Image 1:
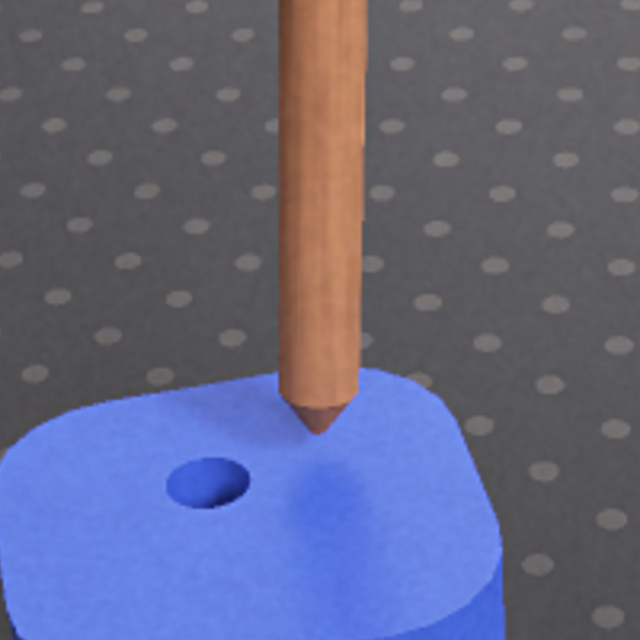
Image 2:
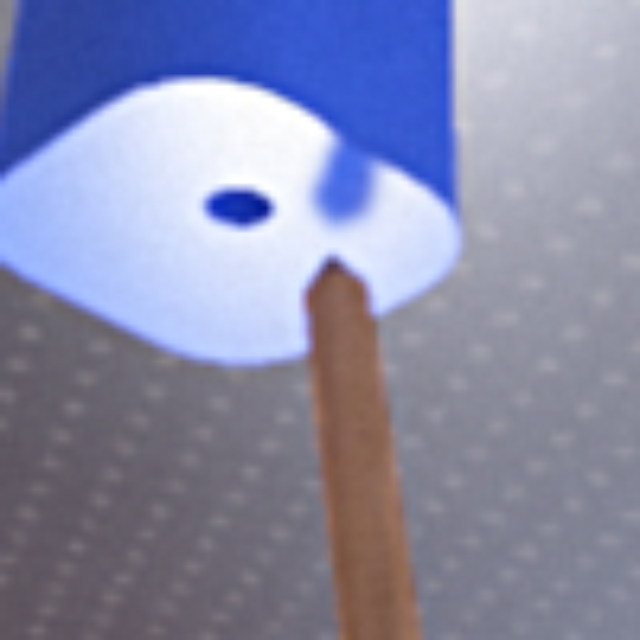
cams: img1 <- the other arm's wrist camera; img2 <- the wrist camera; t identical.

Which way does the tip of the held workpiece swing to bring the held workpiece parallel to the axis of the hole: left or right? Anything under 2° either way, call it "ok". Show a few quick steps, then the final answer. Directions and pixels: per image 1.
Tip at [317, 430]
20 mm back along its center line: [320, 161]
If it were straight, that would be at [298, 178]
The difference has a component of 24.7 px right
At about 15.5 px/mm, that's 24.7 / 15.5 = 1.6 mm
Its tail end leans asin(1.6 / 20) = 5° that way, so its tip points left
So: Right

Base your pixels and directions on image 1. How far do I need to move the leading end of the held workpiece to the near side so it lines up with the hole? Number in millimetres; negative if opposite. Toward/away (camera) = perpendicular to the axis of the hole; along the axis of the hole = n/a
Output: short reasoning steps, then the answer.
Image 1: tip at [317, 430], hole at [208, 482]
Image 2: tip at [331, 256], hole at [239, 207]
Let g be the gap along the axis, d the offset away from image 1's camera, and s the offset to the right in image 1
s ≈ 7.9 mm
In image 1 it looks 2.7 mm out along the axis: 0.8 g + 0.6 d - 0.02 s = 2.7
In image 2 it looks 3.5 mm out along the axis: 0.81 g - 0.4 d + 0.43 s = 3.5
Solving: g = 1.5 mm, d = 2.8 mm
So: +2.8

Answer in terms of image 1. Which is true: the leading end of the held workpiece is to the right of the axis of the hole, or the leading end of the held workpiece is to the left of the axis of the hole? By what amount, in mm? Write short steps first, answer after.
Tip at [317, 430], hole at [208, 482]
Gap along the axis ≈ 1.5 mm
Pushed straight in, it lands at [319, 447]
Its miss has a component of 113.9 px right
Scale that way ≈ 14.37 px/mm
Offset = 113.9 / 14.37 = 7.9 mm
So: Right, 7.9 mm

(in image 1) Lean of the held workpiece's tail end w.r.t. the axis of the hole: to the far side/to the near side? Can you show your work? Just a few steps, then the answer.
If it were straight, the held workpiece would be seen about 54° from end-on
It's seen about 61° from end-on
Its tail end leans 61 - 54 = 7° to the far side, so its tip points to the near side
So: Far side
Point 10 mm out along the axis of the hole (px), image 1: [194, 362]
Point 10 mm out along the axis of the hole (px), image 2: [232, 316]
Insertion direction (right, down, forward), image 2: [0.00, -0.75, 0.67]
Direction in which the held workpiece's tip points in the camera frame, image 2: [-0.13, -0.74, 0.66]
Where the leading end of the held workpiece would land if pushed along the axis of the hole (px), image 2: [331, 241]
